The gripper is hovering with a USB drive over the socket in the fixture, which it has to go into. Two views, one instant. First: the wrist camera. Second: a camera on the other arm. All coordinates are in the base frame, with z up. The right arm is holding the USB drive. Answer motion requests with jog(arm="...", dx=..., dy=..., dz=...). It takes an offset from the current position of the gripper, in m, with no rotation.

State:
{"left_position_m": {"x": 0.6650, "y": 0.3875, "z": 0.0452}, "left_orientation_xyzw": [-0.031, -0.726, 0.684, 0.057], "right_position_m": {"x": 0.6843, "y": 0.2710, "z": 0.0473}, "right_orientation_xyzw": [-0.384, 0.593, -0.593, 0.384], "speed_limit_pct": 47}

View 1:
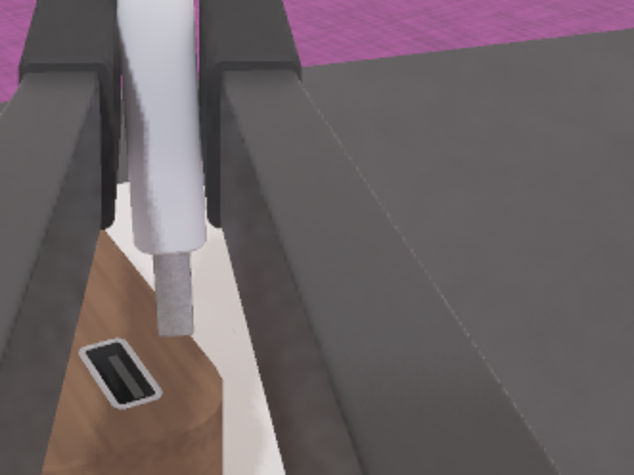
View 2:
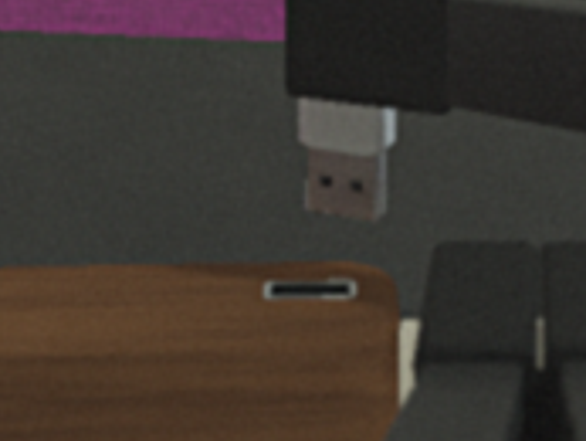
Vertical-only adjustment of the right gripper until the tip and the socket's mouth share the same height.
jog(arm="right", dx=0.0000, dy=0.0000, dz=-0.0113)
